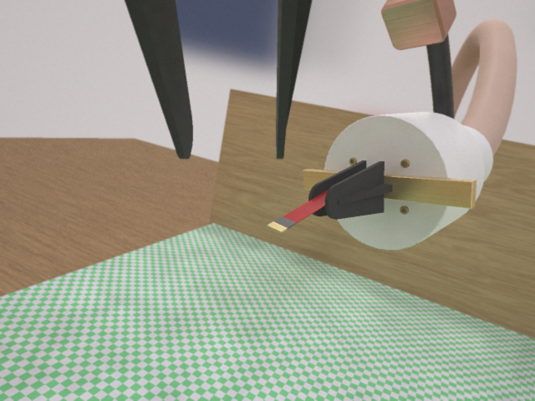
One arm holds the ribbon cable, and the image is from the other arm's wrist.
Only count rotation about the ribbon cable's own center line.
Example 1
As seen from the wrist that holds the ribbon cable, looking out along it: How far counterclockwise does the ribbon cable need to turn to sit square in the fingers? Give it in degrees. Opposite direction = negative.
-12
